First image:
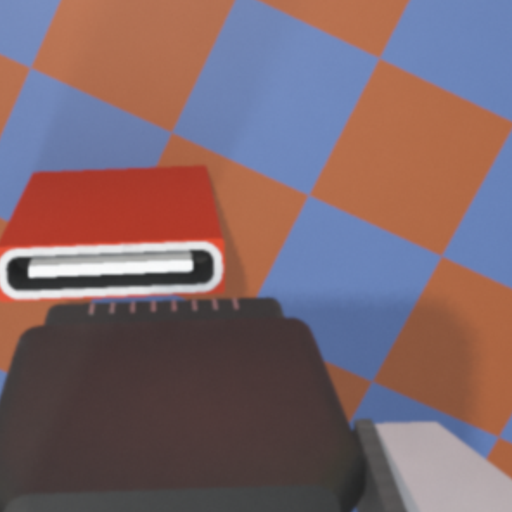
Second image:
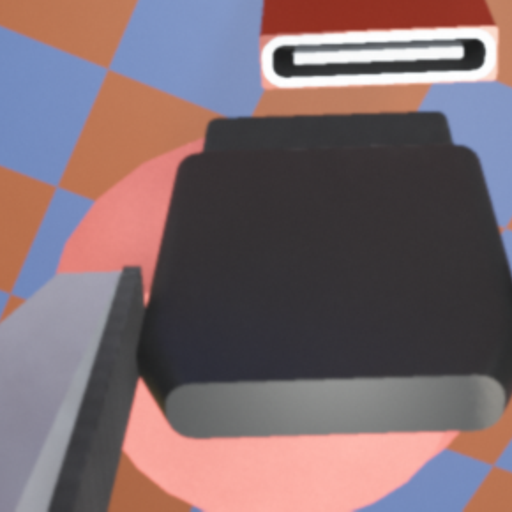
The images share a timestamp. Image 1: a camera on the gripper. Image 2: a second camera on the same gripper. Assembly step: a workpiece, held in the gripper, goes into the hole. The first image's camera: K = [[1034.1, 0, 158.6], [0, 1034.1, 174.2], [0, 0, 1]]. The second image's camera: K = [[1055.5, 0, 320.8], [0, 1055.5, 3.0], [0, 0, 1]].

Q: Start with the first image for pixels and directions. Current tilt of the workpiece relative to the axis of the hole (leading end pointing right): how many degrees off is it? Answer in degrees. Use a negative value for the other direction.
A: -0.2

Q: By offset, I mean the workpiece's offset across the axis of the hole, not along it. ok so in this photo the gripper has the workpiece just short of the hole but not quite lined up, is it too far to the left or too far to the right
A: too far to the right

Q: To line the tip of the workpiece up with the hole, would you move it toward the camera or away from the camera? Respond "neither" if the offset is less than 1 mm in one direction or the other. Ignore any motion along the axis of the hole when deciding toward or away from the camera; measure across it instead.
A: neither

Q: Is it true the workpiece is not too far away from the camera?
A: Yes
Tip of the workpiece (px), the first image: [164, 317]
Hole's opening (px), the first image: [110, 270]
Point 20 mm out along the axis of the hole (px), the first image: [103, 321]
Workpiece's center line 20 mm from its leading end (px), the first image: [166, 385]
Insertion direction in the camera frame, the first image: [-0.01, -0.23, 0.97]
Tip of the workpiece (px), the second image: [327, 130]
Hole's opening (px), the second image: [378, 58]
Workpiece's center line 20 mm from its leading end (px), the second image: [329, 224]
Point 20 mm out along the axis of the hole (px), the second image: [389, 128]
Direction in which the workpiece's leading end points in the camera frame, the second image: [-0.01, -0.38, 0.92]
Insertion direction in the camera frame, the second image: [-0.01, -0.38, 0.92]
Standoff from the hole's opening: 19.8 mm
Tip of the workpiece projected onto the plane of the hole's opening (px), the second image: [324, 60]
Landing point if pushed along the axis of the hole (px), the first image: [162, 267]

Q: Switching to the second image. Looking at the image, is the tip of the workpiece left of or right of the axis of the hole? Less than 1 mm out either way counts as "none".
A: Left
